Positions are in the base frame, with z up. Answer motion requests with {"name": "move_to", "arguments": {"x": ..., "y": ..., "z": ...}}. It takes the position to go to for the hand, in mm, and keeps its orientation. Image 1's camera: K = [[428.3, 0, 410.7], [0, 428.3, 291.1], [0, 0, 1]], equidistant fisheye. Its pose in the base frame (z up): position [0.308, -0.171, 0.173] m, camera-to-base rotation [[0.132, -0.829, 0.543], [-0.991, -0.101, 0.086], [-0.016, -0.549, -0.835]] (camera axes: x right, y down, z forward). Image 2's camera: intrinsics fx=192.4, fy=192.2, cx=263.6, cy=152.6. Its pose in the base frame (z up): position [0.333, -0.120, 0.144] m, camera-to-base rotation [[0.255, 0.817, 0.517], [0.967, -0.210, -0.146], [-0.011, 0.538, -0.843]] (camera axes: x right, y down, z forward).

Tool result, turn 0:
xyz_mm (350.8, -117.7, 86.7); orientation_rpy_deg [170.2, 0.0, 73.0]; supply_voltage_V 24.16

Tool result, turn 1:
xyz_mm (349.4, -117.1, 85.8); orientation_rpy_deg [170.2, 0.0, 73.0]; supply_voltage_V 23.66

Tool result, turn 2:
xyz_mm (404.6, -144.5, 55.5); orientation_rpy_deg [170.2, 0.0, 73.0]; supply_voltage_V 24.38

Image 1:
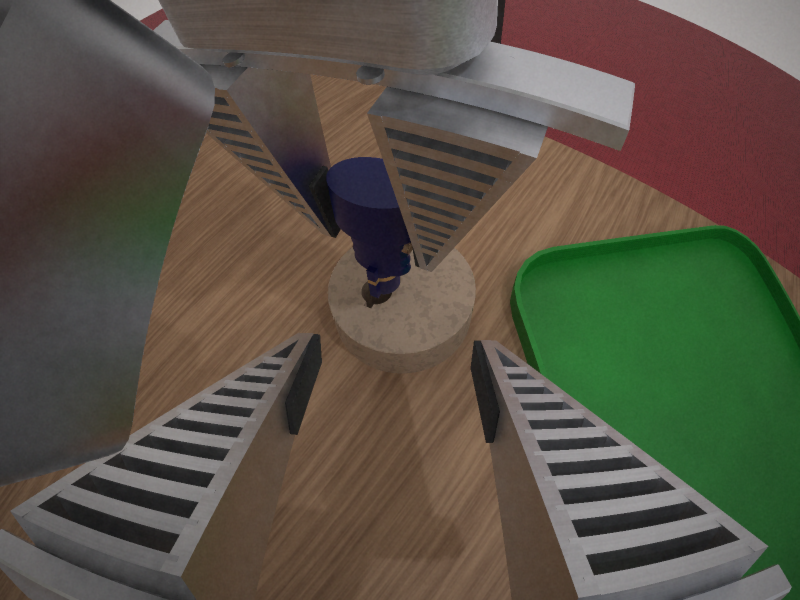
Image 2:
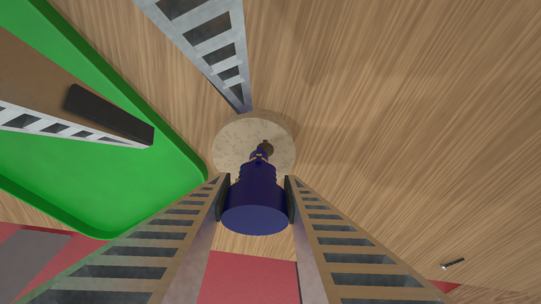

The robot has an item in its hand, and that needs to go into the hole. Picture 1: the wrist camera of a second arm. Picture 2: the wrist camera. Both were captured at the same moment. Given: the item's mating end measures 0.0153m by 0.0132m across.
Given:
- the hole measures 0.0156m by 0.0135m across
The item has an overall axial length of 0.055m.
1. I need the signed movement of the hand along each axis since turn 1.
(55.2, -27.4, -30.3)

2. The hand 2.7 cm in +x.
{"name": "move_to", "arguments": {"x": 431.6, "y": -144.5, "z": 55.5}}

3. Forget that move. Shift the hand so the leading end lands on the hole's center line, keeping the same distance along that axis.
{"name": "move_to", "arguments": {"x": 405.6, "y": -140.3, "z": 55.5}}
